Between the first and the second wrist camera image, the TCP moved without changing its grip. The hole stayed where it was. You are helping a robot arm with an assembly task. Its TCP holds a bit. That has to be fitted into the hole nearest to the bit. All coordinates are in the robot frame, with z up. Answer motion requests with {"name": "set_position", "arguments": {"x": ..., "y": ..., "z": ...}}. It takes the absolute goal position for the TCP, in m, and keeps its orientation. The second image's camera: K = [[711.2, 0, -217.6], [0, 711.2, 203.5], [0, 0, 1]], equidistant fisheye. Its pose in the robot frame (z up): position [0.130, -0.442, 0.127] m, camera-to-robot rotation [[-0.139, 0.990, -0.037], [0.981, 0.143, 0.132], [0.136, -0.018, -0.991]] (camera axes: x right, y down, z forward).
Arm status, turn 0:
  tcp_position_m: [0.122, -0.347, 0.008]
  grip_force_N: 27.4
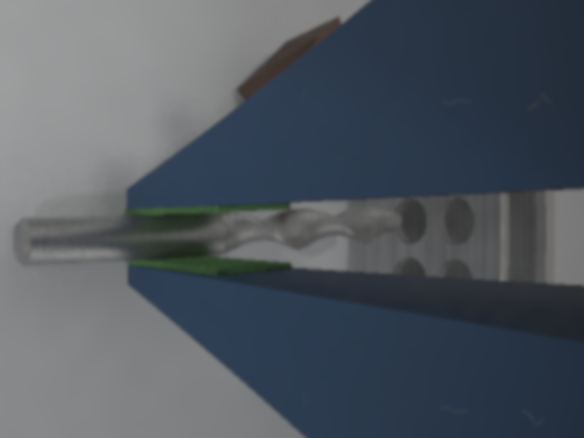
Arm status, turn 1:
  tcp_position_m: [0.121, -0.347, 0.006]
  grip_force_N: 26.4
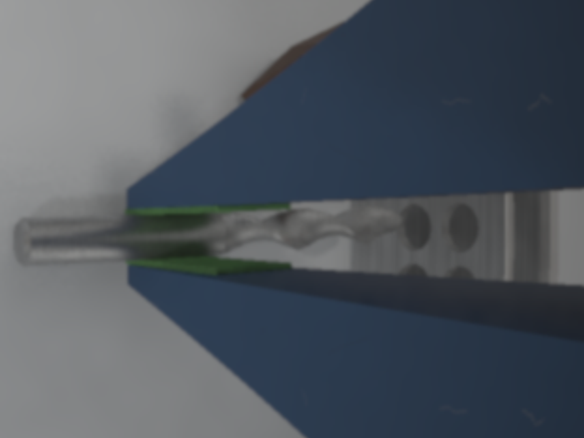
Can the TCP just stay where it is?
{"name": "set_position", "arguments": {"x": 0.121, "y": -0.347, "z": 0.006}}
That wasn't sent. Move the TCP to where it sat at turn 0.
{"name": "set_position", "arguments": {"x": 0.122, "y": -0.347, "z": 0.008}}
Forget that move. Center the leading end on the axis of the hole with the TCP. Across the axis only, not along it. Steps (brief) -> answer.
Now at [0.121, -0.347, 0.006]
Move by [0.001, 0.000, 0.000]
x: 0.121 + 0.001 = 0.122
y: -0.347 + 0.000 = -0.347
z: 0.006 + 0.000 = 0.006
Final answer: {"name": "set_position", "arguments": {"x": 0.122, "y": -0.347, "z": 0.006}}
